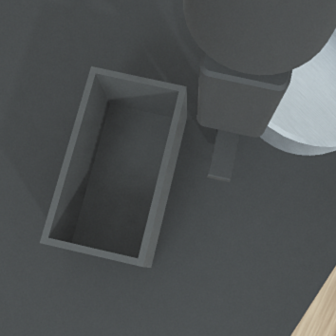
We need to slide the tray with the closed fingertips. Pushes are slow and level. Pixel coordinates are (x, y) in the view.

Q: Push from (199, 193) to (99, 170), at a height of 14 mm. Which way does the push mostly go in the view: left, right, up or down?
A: left

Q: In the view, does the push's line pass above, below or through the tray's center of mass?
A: Through it

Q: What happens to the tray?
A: It slides along with almost no turn.
